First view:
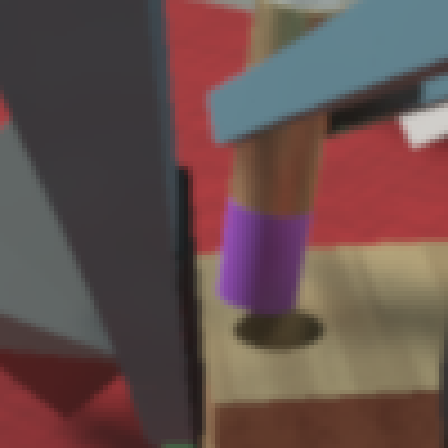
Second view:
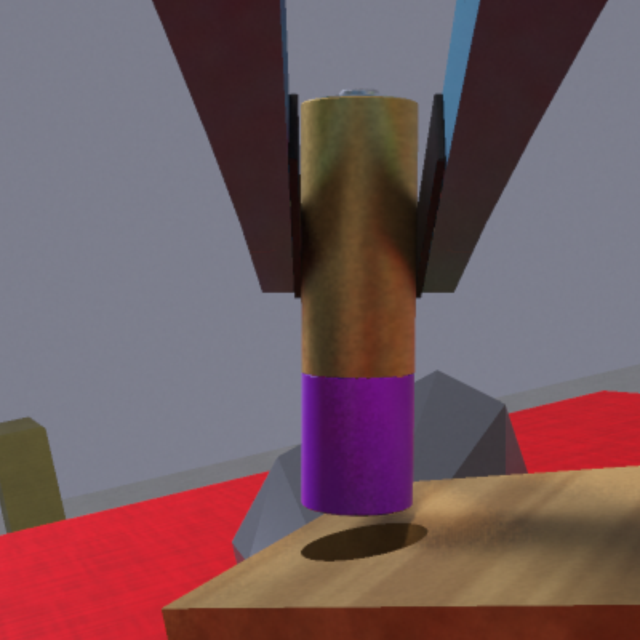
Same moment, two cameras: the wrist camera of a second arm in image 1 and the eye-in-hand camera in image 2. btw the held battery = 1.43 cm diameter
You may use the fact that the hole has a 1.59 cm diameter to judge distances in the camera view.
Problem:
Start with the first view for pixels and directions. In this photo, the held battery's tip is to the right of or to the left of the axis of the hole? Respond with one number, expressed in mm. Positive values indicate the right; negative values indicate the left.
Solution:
-4

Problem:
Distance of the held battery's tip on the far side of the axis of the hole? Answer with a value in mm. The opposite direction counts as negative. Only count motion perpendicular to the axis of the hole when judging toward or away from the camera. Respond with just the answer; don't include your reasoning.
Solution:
5

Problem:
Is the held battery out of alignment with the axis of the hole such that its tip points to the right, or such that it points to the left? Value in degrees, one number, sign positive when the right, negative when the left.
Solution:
-8.6

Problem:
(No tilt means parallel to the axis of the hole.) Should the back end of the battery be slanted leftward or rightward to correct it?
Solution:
It should be slanted leftward.

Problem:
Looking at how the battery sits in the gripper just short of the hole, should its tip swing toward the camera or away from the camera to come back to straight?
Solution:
Its tip should swing 5.7° away from the camera.

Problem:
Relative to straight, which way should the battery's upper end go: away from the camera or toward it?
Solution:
Its upper end should go toward the camera.
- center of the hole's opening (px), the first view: (279, 329)
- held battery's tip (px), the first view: (256, 298)
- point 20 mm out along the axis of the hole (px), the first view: (279, 220)
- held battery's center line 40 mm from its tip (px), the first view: (292, 63)
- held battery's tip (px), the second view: (357, 505)
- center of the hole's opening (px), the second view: (364, 541)
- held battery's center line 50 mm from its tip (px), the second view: (359, 102)
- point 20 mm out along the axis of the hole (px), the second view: (335, 382)
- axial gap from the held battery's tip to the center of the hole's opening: 3 mm
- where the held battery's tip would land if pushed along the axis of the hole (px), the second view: (361, 529)
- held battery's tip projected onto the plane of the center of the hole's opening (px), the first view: (257, 315)
